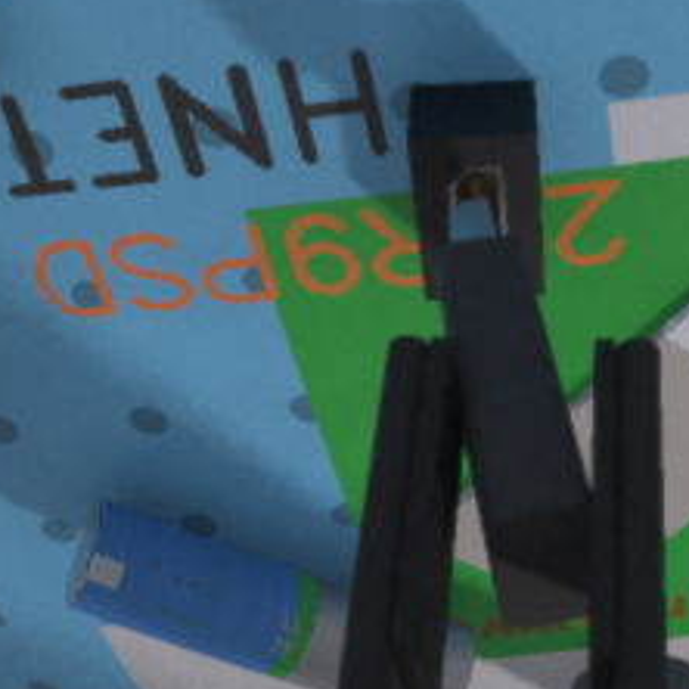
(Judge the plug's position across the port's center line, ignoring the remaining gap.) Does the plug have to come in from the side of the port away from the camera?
Yes
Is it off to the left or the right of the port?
left
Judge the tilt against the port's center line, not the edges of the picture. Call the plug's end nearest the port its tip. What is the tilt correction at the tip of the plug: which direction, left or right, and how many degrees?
Right, 8°
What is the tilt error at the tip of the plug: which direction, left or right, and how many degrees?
Left, 8°
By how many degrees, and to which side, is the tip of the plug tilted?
8° to the left
